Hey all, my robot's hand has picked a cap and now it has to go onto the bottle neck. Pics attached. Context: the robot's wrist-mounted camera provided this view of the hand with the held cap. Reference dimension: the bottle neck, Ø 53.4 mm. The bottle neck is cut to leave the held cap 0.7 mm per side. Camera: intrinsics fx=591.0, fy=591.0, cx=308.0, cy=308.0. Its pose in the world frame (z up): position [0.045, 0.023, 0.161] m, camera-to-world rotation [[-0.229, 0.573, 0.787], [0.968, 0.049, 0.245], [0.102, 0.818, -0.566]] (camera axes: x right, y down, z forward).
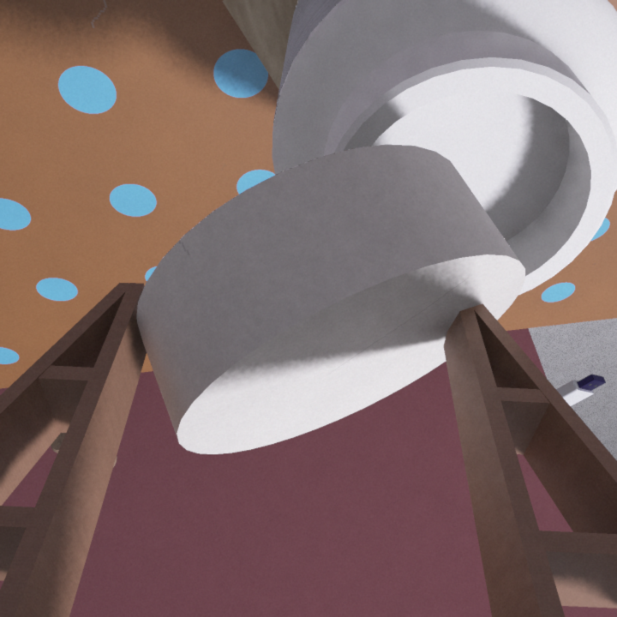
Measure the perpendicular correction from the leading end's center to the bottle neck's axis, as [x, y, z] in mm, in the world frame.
[-9.5, 27.1, 3.3]
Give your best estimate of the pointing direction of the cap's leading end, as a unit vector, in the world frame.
[-0.08, -0.35, -0.94]
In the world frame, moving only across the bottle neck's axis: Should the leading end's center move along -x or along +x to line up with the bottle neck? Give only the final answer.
-x
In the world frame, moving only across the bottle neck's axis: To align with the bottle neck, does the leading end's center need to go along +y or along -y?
+y
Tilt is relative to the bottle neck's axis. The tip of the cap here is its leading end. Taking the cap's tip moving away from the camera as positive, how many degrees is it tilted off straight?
-27.5°
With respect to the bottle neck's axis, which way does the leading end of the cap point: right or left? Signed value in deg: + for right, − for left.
-21.7
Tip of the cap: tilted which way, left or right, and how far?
21.7° to the left
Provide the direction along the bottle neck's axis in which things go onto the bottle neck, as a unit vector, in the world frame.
[0.19, 0.18, -0.96]
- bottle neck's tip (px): [465, 207]
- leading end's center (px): [307, 271]
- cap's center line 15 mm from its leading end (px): [345, 347]
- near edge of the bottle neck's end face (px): [464, 69]
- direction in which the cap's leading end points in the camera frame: [-0.41, -0.83, 0.38]
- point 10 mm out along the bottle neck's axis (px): [475, 239]
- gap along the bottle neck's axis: 16 mm
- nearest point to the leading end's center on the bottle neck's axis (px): [481, 261]
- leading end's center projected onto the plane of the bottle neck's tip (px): [310, 217]
